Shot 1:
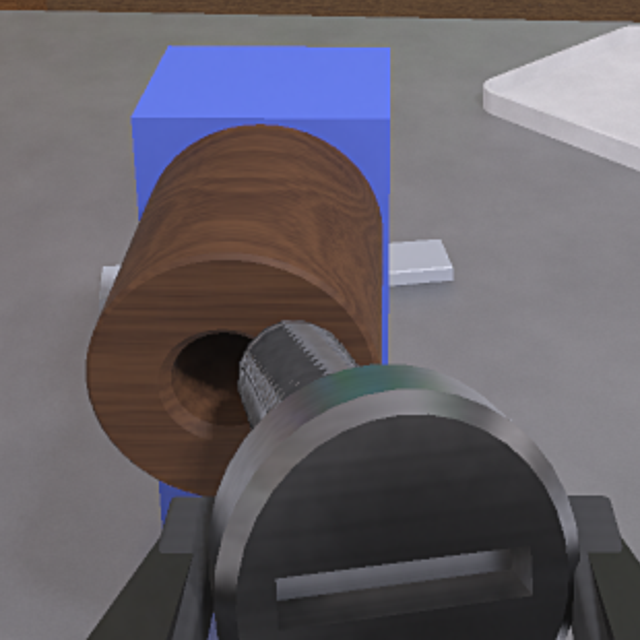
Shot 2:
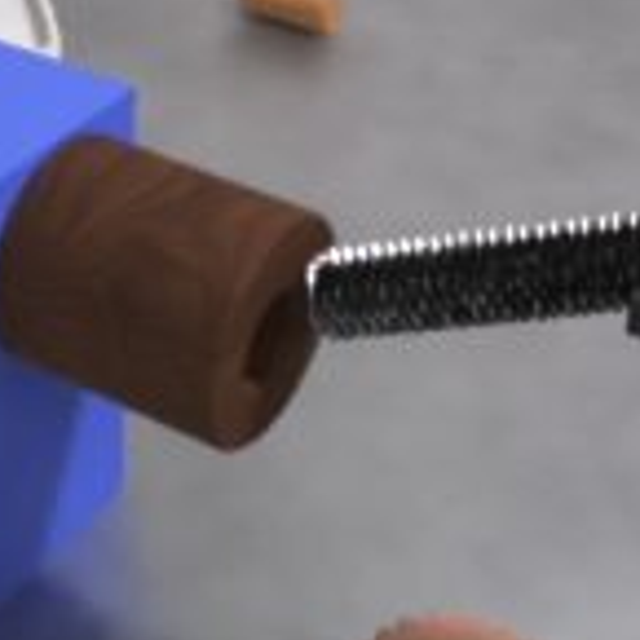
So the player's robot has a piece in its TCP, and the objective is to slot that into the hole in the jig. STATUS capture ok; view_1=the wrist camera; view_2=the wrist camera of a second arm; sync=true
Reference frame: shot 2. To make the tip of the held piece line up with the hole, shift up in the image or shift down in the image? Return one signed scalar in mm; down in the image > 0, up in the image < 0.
12
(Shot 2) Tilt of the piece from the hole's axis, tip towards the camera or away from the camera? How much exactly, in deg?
away, 5 degrees
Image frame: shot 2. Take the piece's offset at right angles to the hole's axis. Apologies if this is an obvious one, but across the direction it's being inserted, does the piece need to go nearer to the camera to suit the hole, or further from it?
nearer
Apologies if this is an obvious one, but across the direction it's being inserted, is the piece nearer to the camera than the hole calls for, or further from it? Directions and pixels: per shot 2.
further
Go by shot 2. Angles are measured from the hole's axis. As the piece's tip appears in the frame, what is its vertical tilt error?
Tip tilted down
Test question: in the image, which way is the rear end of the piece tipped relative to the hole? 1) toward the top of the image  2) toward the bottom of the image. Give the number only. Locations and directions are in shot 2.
1
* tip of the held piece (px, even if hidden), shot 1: [293, 374]
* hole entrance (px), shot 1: [225, 386]
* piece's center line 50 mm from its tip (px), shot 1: [339, 460]
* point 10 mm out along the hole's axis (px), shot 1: [217, 422]
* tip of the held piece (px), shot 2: [322, 296]
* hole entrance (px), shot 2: [273, 340]
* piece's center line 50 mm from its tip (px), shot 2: [551, 271]
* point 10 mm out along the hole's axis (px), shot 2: [315, 357]
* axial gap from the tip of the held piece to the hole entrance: 4 mm
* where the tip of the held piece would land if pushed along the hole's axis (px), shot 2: [306, 289]
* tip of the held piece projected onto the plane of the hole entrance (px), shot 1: [295, 360]
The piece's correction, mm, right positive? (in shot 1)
-12 mm
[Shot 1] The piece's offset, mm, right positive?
12 mm
